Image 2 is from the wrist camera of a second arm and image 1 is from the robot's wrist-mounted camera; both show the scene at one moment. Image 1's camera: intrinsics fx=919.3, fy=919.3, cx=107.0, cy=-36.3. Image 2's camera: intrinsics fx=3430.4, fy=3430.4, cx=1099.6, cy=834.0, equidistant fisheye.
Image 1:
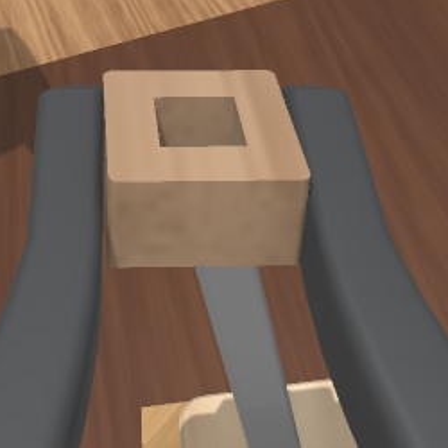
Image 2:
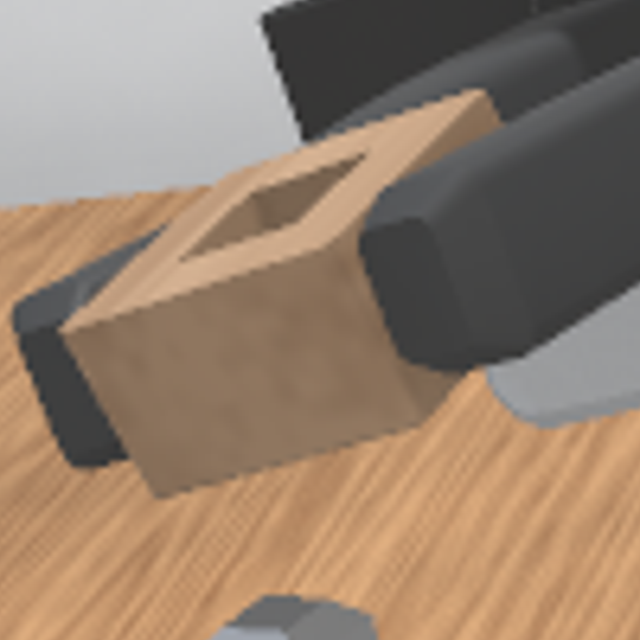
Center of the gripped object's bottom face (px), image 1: [193, 204]
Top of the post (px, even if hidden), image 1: [205, 183]
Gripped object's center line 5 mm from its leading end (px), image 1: [195, 160]
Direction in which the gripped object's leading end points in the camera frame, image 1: [-0.01, 0.90, 0.43]
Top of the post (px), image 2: [274, 612]
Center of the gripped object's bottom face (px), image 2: [363, 378]
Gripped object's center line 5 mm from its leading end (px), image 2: [314, 287]
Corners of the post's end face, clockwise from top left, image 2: [221, 627], [264, 594], [327, 598], [285, 632]
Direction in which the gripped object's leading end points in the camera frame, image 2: [0.37, 0.80, 0.48]
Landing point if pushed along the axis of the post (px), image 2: [392, 529]
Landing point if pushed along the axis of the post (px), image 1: [207, 257]
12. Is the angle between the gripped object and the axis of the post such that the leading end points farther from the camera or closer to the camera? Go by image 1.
Closer
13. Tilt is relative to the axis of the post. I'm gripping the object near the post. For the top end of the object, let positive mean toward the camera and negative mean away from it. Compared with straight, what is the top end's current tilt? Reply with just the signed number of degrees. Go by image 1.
-6
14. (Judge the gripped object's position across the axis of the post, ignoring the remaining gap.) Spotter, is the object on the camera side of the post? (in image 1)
Yes
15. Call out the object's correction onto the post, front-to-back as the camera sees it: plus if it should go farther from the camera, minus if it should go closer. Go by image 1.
+9.3 mm
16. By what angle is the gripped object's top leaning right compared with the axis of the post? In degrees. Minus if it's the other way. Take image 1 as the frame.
+15
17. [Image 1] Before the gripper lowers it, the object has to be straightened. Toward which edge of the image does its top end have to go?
Left
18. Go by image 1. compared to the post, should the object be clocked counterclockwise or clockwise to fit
clockwise
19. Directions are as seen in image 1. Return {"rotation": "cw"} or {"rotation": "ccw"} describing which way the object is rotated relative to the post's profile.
{"rotation": "ccw"}
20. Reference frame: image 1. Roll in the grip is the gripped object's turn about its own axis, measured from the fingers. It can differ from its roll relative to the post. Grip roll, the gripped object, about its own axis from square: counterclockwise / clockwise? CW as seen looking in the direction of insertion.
Counterclockwise
